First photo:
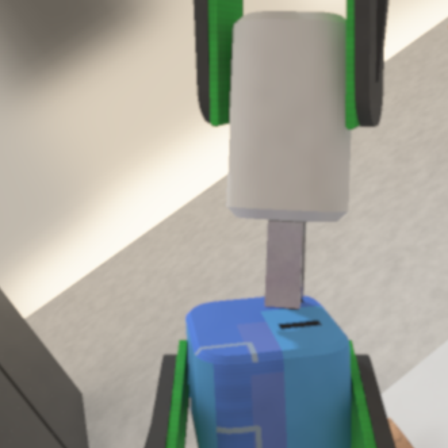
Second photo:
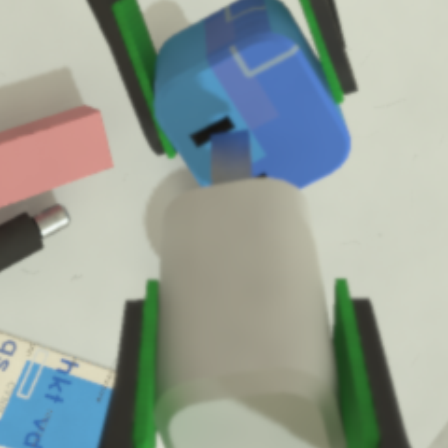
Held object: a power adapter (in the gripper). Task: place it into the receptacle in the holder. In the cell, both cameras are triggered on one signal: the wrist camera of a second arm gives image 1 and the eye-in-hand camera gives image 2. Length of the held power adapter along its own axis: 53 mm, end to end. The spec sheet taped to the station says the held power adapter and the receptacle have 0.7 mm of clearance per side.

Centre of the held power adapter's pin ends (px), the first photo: (285, 303)
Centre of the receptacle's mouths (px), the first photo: (291, 312)
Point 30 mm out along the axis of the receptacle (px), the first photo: (285, 155)
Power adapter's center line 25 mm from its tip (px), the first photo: (290, 170)
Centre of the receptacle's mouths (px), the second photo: (231, 160)
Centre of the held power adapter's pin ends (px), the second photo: (238, 163)
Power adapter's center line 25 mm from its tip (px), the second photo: (243, 274)
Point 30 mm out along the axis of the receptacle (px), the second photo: (241, 265)
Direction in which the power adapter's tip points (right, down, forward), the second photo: [0.00, -0.53, 0.85]
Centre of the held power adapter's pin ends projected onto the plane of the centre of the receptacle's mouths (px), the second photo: (237, 157)
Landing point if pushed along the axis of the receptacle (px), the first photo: (285, 313)
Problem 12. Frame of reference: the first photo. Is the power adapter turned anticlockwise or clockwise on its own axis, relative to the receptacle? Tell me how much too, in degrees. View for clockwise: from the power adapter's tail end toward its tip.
17° clockwise
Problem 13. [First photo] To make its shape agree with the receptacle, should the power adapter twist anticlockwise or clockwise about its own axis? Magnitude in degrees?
17° anticlockwise
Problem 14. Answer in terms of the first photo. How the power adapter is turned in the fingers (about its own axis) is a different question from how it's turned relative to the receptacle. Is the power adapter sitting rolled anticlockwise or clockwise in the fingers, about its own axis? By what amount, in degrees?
12° anticlockwise
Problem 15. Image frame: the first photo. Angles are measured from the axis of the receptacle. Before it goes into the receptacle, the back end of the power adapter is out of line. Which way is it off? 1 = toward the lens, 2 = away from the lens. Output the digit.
2
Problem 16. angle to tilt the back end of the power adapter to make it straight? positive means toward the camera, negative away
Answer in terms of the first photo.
+10°
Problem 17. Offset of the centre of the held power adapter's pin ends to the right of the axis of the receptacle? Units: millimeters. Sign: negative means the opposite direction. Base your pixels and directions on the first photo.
-1.2
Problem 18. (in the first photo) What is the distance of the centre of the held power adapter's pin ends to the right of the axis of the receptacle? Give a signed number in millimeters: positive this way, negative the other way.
-1.2
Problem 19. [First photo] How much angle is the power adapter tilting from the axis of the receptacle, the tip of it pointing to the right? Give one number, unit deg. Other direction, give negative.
-4
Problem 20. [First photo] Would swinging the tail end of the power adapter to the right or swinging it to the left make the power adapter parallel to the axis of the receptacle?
Left
